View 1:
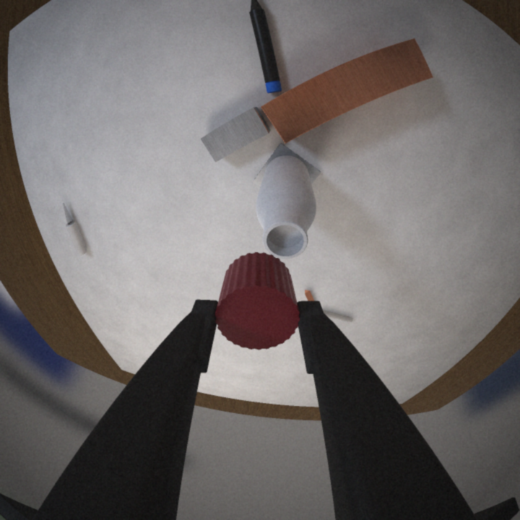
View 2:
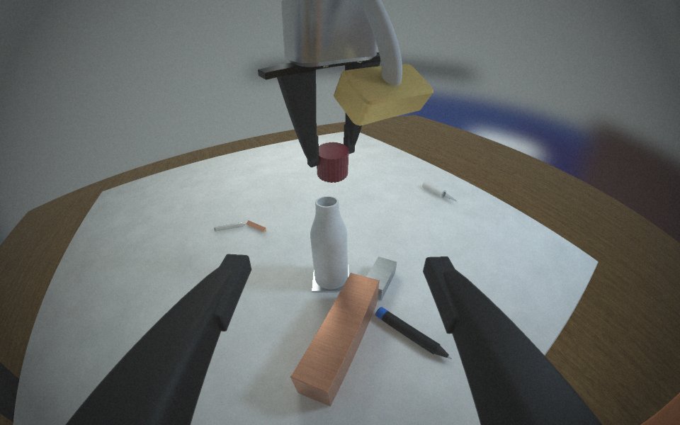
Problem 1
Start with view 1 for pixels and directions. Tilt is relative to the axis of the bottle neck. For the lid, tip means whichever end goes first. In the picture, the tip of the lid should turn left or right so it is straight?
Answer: right
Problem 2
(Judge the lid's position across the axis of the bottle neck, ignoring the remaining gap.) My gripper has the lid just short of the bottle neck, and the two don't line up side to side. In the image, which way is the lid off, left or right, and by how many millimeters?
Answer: Left, 13 mm
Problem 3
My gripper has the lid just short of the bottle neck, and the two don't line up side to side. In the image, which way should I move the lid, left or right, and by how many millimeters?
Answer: Right, 13 mm
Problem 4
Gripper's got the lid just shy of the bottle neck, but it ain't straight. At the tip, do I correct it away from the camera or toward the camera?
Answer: Toward
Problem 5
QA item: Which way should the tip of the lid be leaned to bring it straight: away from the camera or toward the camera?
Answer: The tip should be leaned 12.6° toward the camera.
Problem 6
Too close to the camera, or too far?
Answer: Too far.
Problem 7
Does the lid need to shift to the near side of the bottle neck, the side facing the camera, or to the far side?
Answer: near
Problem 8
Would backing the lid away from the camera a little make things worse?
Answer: Yes
